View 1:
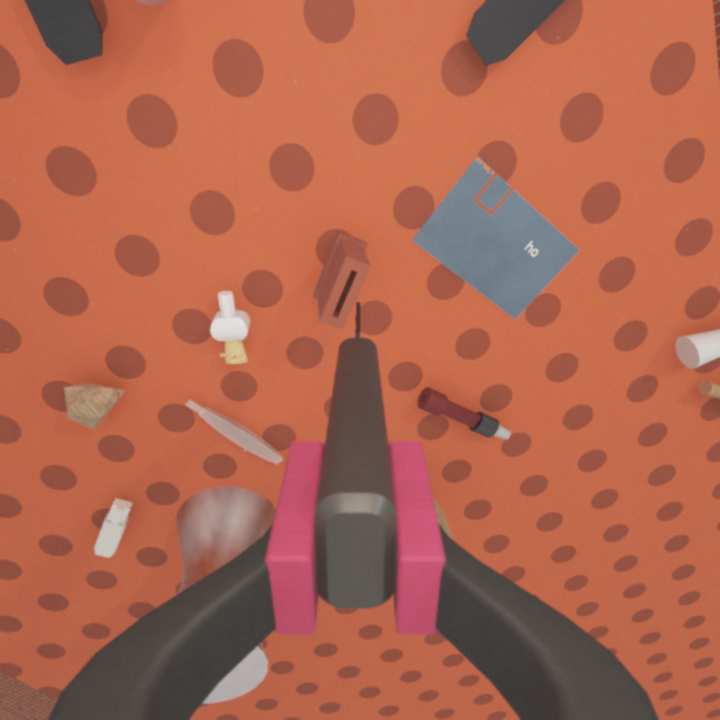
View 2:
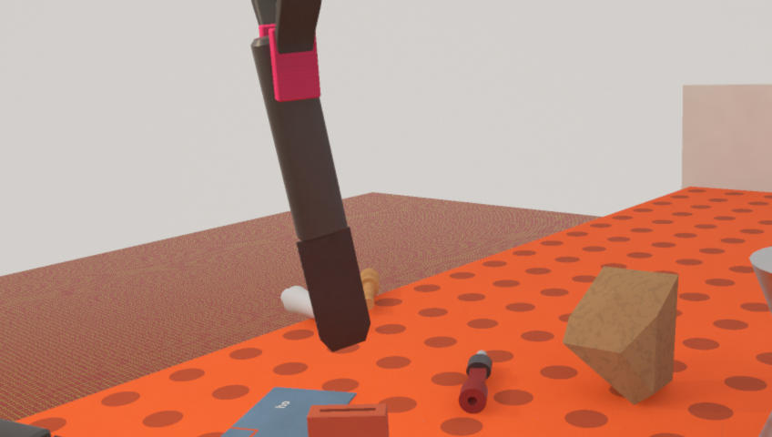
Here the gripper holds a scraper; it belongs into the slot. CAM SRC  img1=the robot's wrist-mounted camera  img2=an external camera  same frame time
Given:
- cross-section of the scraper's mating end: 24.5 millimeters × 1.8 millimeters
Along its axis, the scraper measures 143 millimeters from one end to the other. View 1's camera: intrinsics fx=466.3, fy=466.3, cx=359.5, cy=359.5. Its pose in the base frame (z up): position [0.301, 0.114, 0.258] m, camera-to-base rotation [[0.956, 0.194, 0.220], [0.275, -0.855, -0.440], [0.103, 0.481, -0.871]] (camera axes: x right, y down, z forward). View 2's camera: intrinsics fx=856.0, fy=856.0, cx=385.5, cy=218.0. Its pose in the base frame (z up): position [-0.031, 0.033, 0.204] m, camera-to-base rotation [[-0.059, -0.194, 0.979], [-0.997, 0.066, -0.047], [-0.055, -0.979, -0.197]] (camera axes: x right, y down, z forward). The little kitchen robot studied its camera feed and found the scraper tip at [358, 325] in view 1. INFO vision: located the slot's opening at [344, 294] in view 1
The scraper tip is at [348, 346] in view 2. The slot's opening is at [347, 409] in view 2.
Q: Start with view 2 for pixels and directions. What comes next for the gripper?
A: Tilt the scraper's rear end 8° to the right and 8° away from the viewer, pivoting on its tip. Turn it 23° clockwise, as seen from its rear end. Move the scraper 2.6 mm to the left and 4.9 mm toward the viewer. Then slide it straight in.
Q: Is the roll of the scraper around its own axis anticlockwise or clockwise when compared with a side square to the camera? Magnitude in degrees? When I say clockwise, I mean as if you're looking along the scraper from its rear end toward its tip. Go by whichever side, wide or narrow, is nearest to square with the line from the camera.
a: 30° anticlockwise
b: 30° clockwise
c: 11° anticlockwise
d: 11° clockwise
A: c
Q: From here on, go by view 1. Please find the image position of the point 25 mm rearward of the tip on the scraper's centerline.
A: [358, 341]
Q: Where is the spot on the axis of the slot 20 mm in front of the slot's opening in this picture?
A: [347, 310]
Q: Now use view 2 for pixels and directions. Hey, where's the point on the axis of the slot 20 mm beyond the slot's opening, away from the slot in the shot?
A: [344, 368]
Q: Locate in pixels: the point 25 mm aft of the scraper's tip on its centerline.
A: [337, 297]
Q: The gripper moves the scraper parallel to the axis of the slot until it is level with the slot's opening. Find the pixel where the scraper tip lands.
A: [352, 405]
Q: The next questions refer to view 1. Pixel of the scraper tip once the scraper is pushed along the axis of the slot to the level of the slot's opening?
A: [352, 301]
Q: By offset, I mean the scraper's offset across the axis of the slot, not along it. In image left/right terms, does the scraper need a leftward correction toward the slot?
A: Yes
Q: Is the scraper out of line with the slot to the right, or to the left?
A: right
